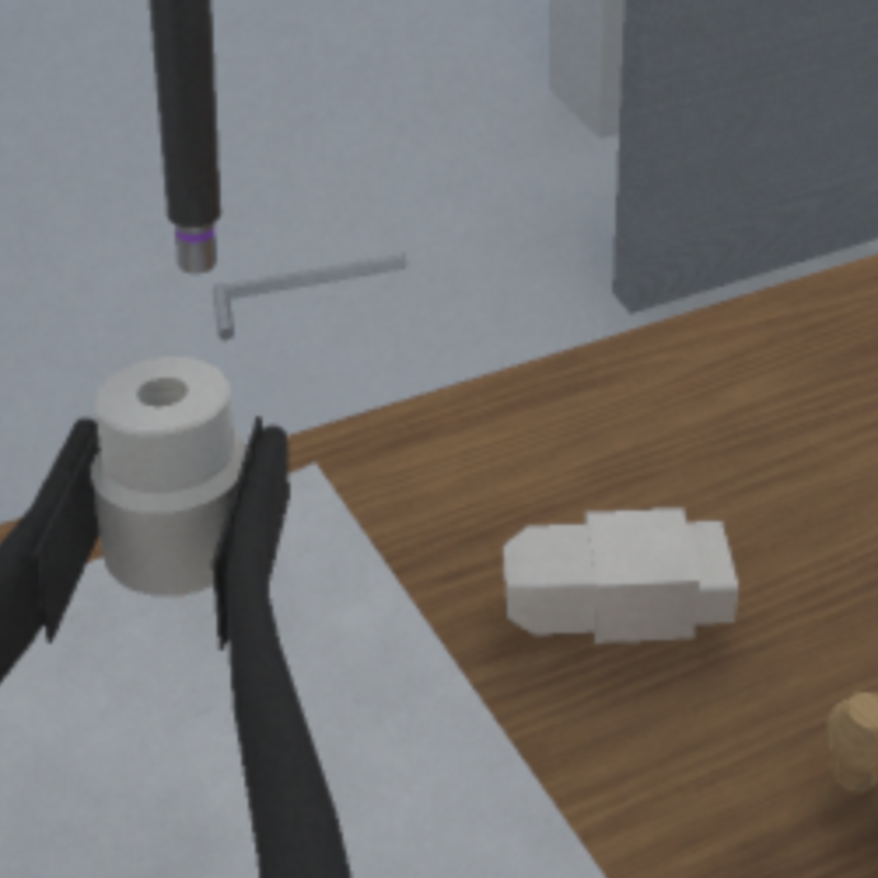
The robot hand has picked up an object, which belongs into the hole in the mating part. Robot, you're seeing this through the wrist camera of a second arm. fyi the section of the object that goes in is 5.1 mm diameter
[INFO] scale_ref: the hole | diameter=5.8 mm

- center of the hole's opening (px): (162, 391)
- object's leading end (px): (197, 264)
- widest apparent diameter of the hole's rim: 52 px
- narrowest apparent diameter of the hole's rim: 29 px
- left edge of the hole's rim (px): (136, 395)
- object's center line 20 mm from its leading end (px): (188, 123)
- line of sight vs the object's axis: 59°
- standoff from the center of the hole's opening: 4 mm
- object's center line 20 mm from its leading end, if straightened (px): (184, 120)

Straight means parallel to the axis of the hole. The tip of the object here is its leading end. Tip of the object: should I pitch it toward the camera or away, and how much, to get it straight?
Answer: Toward, 2°

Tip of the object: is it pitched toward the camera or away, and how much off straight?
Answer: Away, 2°

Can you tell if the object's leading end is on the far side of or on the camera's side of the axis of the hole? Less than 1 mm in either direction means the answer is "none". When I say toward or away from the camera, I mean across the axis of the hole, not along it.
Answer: far side

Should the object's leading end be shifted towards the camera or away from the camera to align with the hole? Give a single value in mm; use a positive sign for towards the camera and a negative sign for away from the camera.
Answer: 22

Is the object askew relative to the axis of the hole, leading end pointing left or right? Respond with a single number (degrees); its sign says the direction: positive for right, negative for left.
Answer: -1

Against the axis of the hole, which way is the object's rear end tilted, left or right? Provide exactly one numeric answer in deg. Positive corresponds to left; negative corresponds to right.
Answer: -1

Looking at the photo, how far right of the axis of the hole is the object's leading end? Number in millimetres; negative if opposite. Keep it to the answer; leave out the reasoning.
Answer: 6

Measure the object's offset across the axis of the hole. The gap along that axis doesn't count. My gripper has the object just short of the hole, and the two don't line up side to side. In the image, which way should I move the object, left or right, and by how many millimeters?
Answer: Left, 6 mm
